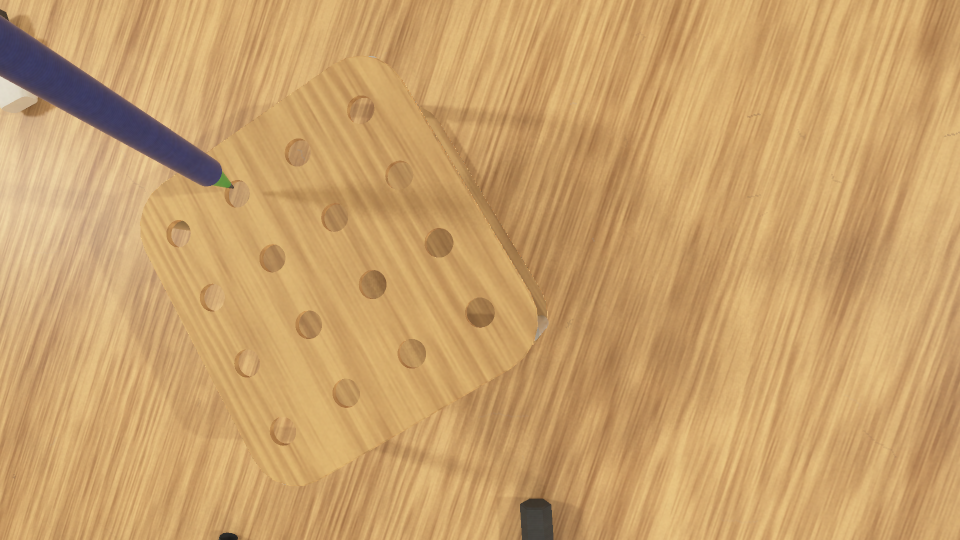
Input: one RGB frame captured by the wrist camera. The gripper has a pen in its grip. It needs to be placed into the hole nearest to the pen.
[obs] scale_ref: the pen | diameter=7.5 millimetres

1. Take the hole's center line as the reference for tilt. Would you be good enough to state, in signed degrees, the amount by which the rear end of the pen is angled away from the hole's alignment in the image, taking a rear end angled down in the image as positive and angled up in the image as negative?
-8°
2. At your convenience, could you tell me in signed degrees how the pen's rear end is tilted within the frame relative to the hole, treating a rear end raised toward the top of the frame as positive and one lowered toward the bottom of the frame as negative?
+8°
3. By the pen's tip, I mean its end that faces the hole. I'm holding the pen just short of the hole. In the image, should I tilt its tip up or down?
Up
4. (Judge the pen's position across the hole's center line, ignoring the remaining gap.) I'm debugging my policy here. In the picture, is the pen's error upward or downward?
Upward
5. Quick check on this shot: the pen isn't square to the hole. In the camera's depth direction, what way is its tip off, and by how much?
Away from the camera, 8°
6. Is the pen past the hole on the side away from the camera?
No
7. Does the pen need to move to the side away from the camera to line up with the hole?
Yes
